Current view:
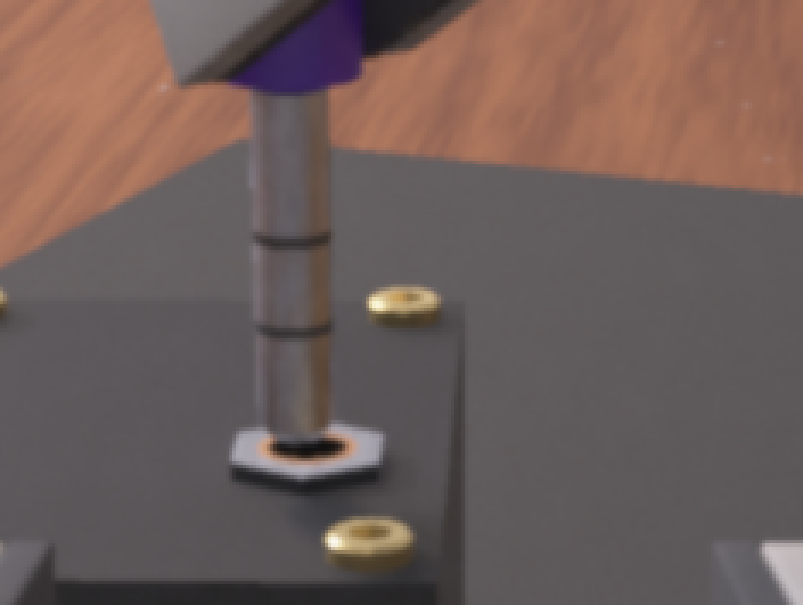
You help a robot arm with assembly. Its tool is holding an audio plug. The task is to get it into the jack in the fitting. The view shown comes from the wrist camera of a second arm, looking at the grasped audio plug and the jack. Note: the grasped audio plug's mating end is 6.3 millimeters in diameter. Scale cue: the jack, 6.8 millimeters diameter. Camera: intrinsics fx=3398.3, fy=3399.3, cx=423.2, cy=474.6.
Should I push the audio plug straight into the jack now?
Not yet. Shift the audio plug 0.1 cm to the right and 0.6 cm further from the camera. Then guide it straight in.
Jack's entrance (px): [307, 447]
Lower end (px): [296, 433]
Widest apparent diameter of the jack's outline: 81 px
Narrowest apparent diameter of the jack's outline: 27 px
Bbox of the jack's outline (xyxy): [267, 434, 347, 461]
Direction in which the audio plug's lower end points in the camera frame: [0.01, 0.94, 0.34]
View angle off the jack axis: 70 degrees
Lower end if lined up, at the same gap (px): [306, 407]
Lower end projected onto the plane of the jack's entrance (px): [297, 473]
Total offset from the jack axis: 0.6 cm
